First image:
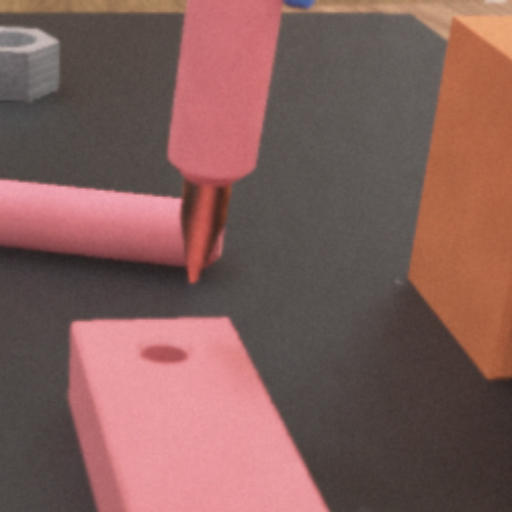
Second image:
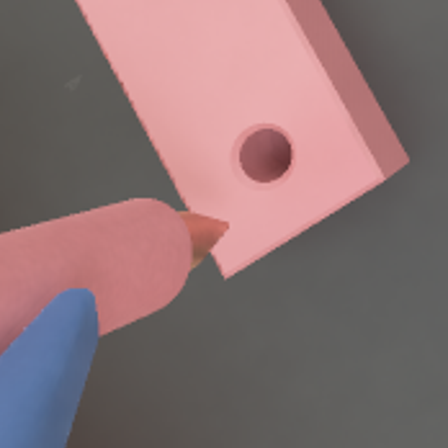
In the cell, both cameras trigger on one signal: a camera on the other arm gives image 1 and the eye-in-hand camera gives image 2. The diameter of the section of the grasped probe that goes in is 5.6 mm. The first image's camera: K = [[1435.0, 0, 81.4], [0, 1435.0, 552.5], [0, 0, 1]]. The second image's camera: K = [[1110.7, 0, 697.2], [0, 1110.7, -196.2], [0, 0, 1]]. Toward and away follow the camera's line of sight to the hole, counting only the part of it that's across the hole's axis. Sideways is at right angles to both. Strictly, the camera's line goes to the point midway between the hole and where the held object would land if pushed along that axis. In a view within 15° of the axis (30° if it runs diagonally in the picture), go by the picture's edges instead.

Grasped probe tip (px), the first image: (193, 281)
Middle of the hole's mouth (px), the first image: (164, 349)
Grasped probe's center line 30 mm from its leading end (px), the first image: (229, 36)
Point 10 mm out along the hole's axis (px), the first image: (170, 272)
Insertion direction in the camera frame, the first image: [-0.03, 0.83, 0.56]
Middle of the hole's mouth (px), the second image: (263, 156)
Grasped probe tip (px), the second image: (225, 225)
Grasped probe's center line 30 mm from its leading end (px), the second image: (35, 292)
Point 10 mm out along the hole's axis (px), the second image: (225, 175)
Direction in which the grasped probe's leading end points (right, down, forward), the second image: [0.09, 0.20, 0.98]
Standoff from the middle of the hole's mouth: 7.0 mm
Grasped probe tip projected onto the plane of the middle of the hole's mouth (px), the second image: (252, 210)
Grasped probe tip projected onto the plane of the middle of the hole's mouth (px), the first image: (188, 333)
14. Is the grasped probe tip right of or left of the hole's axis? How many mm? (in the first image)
Right, 2.8 mm
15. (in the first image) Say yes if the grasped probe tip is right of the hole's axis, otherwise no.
Yes
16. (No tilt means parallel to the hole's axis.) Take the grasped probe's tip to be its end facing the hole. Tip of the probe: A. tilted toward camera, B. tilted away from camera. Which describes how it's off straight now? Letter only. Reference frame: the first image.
B
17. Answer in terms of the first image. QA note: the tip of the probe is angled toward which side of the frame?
Left
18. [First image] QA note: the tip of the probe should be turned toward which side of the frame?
Right
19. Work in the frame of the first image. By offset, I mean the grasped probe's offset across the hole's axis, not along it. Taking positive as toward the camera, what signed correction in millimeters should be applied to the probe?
+5.1 mm
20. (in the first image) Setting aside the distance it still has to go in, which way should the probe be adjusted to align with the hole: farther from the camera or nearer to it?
Nearer
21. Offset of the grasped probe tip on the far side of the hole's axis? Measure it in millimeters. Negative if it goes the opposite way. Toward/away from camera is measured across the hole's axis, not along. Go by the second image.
3.6
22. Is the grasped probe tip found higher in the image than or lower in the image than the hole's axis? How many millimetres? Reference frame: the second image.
Lower, 4.6 mm
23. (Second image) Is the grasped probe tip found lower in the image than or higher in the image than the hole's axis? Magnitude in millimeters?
Lower, 4.6 mm
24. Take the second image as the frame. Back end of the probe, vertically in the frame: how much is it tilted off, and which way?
6°, up
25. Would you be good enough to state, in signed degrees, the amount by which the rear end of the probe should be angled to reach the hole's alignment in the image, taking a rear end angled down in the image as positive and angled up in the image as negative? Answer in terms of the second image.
+6°
